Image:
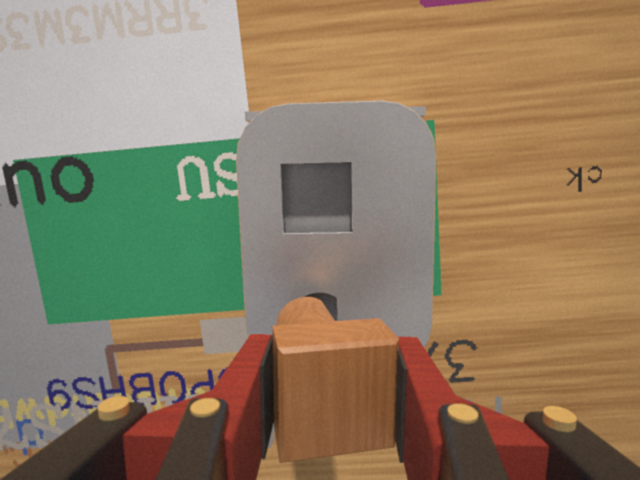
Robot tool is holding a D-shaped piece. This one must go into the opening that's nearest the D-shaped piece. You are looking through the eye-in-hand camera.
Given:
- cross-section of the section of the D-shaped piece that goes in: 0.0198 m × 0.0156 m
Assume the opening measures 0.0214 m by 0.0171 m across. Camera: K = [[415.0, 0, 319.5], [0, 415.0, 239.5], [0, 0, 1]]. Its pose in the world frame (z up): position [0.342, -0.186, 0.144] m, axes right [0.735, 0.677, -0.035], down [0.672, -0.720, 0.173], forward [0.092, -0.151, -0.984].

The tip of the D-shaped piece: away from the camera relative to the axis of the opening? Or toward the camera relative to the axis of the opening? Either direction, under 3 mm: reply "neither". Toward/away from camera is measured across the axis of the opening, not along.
neither
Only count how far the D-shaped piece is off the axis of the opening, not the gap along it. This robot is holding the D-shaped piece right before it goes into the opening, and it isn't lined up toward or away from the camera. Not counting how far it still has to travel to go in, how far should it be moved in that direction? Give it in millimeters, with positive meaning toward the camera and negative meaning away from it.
-1.9 mm
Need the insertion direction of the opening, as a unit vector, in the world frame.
[0.00, 0.00, -1.00]
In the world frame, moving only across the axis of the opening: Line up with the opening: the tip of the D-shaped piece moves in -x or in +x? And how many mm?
+x, 5.1 mm
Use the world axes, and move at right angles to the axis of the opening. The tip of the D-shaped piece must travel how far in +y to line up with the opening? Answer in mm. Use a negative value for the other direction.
1.2
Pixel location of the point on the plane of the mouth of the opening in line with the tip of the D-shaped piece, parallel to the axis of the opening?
(307, 313)
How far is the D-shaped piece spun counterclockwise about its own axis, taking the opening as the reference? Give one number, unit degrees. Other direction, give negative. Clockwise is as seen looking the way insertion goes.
-1.6
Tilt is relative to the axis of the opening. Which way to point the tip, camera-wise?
Toward the camera.
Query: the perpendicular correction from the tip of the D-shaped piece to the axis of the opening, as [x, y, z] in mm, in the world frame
[5.1, 1.2, 0.0]
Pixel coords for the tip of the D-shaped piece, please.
(305, 325)
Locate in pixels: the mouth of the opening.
(319, 320)
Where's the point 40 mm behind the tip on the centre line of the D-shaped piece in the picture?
(331, 383)
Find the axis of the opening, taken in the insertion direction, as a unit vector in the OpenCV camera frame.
[0.04, -0.17, 0.98]
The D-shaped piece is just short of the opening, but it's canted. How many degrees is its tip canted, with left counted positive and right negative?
+13.3°
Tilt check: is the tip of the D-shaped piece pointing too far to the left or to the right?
left
